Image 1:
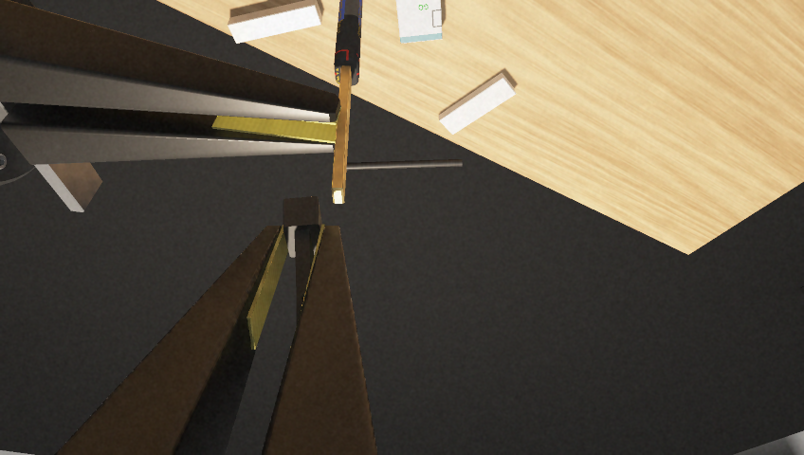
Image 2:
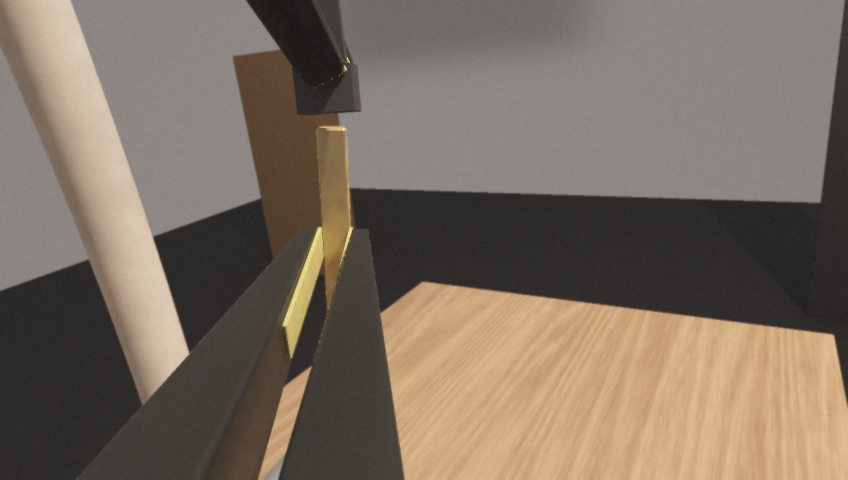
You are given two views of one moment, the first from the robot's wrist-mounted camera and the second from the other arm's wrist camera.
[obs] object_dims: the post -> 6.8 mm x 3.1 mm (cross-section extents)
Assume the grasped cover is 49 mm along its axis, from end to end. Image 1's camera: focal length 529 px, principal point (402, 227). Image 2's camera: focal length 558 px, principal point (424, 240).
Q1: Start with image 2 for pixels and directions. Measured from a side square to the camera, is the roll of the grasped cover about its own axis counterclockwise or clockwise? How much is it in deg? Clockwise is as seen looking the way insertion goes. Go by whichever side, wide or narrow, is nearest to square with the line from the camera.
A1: 9 degrees clockwise
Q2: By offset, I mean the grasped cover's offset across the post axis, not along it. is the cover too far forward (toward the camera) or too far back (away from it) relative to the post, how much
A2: too far forward, 9 mm
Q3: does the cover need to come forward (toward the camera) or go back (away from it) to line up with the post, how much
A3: back, 9 mm
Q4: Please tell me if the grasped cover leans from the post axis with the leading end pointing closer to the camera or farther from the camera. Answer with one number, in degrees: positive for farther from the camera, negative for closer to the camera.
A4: -7
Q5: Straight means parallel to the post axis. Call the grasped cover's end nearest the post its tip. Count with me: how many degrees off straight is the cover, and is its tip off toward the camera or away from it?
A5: 7 degrees, toward the camera.
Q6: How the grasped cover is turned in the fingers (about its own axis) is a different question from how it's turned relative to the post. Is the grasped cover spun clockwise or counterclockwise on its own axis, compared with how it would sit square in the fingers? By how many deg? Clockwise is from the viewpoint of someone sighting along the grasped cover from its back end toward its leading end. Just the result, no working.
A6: 0 degrees
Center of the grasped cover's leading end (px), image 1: (303, 212)
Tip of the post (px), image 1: (337, 197)
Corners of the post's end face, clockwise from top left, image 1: (333, 190), (341, 190), (342, 203), (334, 203)
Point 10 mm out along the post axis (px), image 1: (335, 227)
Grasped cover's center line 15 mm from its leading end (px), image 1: (304, 257)
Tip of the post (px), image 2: (331, 127)
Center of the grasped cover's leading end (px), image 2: (330, 113)
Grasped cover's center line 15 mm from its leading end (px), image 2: (323, 41)
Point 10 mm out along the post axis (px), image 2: (328, 83)
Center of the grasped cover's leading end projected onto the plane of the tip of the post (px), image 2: (331, 132)
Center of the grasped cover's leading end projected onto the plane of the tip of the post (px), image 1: (304, 200)
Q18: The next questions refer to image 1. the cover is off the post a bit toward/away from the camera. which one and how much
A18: away, 3 mm
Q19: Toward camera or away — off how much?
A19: 3 mm away from the camera.
